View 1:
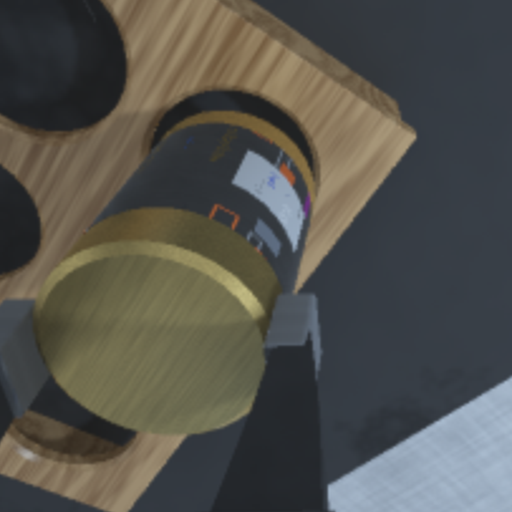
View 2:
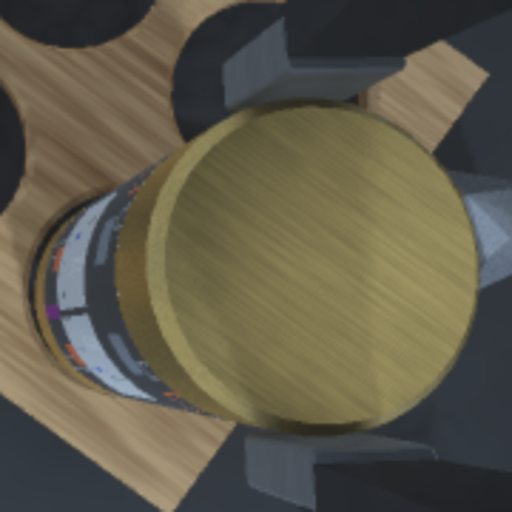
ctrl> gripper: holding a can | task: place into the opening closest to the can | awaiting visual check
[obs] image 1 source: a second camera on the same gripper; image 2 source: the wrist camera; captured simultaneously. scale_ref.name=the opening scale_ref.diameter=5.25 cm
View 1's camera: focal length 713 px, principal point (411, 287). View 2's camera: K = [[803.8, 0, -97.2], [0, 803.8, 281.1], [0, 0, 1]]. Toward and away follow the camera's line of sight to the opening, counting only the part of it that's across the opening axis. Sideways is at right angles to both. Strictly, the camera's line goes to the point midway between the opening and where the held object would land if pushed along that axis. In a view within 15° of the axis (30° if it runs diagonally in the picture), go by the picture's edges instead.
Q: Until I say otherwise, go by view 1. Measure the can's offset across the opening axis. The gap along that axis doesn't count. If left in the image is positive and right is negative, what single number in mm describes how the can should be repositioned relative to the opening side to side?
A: +2 mm
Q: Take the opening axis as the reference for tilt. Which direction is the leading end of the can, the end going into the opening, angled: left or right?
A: right
